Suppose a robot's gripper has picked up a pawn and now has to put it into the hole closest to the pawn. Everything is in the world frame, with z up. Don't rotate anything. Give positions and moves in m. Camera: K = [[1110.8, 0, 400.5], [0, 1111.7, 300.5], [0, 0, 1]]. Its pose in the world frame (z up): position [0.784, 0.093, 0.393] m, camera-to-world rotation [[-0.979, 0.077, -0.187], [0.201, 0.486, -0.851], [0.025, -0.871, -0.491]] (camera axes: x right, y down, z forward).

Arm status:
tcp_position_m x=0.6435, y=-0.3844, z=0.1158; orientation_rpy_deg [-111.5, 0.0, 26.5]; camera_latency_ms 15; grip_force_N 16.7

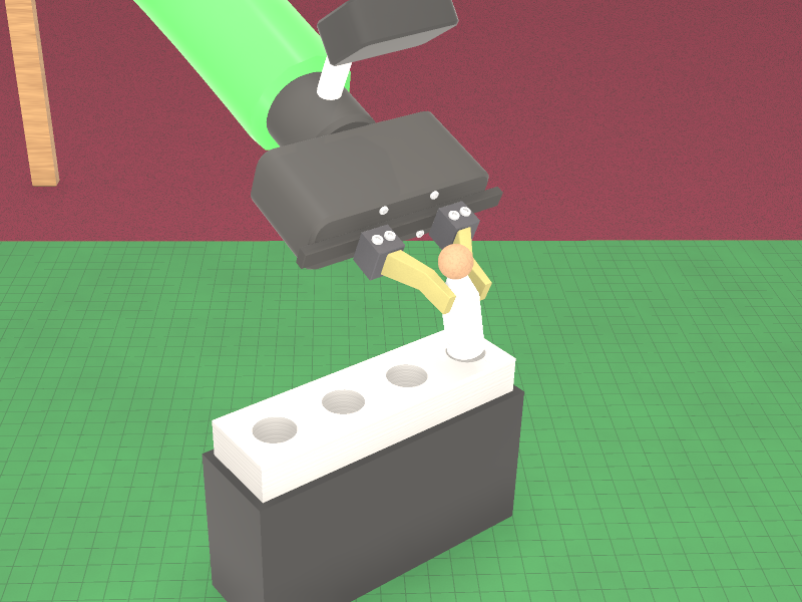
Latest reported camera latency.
15 ms

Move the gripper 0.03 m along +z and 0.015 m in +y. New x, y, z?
x=0.6435, y=-0.3694, z=0.1458

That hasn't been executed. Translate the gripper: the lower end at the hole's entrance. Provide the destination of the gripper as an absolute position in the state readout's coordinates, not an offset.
x=0.6395, y=-0.3980, z=0.1049
